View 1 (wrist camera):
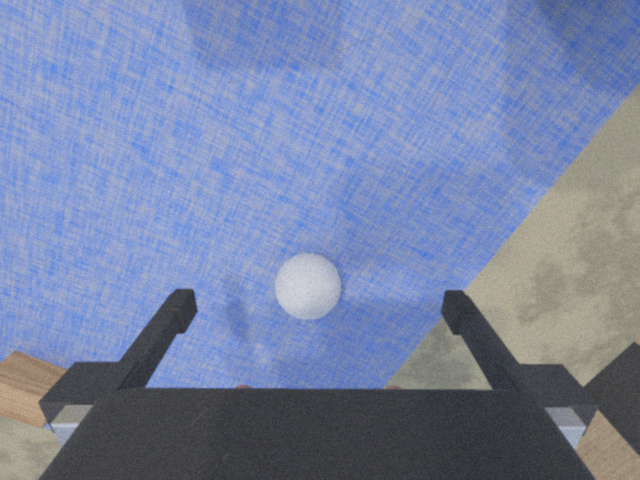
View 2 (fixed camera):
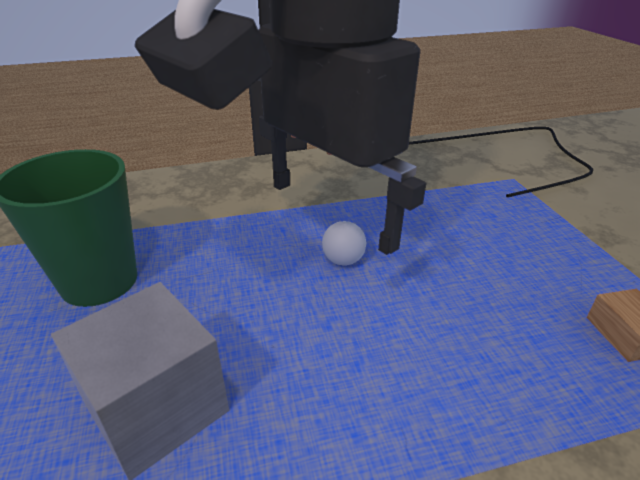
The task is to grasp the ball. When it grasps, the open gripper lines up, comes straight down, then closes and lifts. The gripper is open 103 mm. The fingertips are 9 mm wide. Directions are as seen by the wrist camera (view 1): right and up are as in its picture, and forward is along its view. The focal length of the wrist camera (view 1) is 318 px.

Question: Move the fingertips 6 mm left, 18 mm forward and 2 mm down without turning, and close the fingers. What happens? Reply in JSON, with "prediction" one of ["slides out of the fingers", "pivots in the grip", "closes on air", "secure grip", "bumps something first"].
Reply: {"prediction": "slides out of the fingers"}

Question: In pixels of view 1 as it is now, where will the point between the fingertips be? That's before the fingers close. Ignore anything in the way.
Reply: (307, 298)
